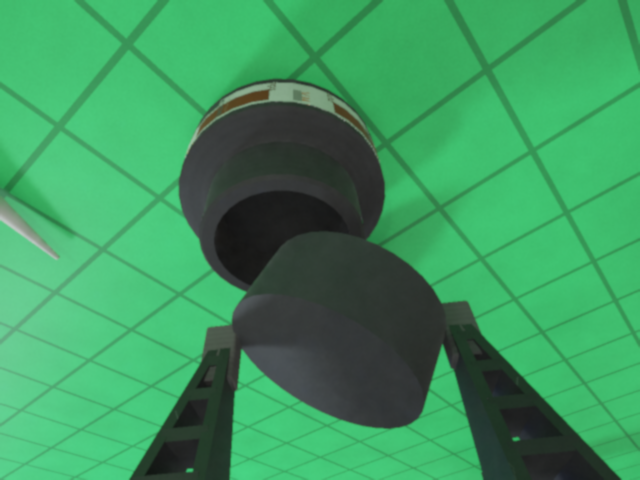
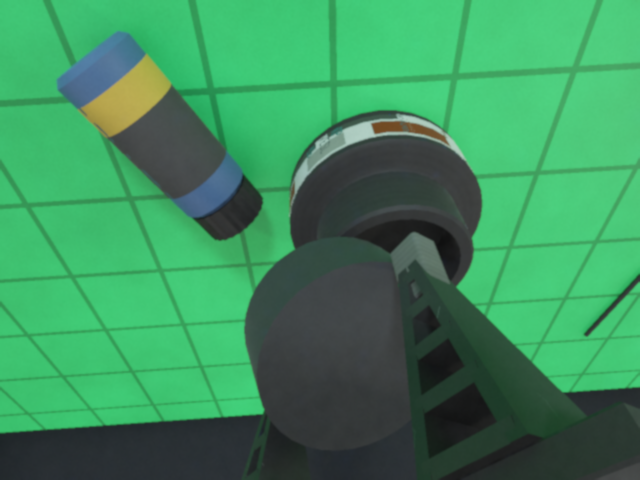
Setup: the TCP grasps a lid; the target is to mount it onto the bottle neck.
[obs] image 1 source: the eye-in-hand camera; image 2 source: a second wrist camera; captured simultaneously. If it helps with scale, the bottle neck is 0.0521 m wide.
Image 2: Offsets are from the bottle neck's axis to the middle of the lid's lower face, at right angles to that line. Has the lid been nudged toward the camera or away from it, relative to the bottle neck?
Away from it

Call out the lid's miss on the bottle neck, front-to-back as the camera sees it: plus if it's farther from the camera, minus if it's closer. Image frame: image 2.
+4.8 mm

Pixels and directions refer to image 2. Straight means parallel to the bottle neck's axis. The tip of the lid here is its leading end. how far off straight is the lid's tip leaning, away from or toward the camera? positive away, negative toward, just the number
+22°

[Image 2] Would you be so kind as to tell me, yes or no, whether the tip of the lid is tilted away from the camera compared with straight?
Yes

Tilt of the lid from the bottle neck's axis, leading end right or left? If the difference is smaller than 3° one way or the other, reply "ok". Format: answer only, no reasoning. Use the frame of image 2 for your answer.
Left

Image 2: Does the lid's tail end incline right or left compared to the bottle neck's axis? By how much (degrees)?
19° right
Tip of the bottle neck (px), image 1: (283, 246)
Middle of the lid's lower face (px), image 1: (353, 302)
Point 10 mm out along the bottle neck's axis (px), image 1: (282, 269)
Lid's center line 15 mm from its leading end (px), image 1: (334, 340)
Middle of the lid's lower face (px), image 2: (332, 321)
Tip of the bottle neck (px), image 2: (397, 268)
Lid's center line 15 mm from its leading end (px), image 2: (348, 344)
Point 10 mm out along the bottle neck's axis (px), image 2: (403, 290)
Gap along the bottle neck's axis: 13.6 mm
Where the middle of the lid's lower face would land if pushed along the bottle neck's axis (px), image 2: (329, 289)
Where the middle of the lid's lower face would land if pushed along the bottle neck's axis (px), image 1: (348, 271)

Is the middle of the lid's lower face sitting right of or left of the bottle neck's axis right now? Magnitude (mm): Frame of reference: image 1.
20.8 mm right

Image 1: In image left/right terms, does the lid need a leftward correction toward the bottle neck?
Yes
